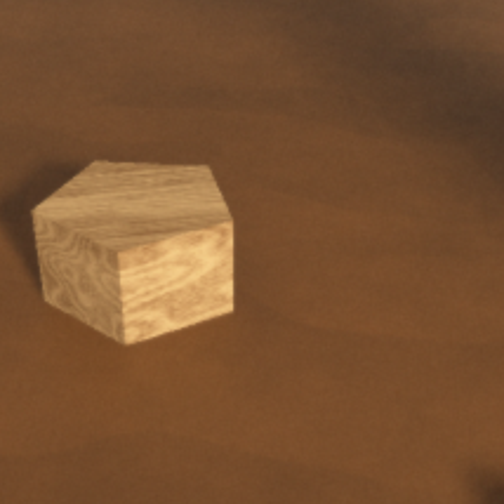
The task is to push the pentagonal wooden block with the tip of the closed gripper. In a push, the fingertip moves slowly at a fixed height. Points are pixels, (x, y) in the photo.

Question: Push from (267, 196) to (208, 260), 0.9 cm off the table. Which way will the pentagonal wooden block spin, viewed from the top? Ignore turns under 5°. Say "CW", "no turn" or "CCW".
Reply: CW
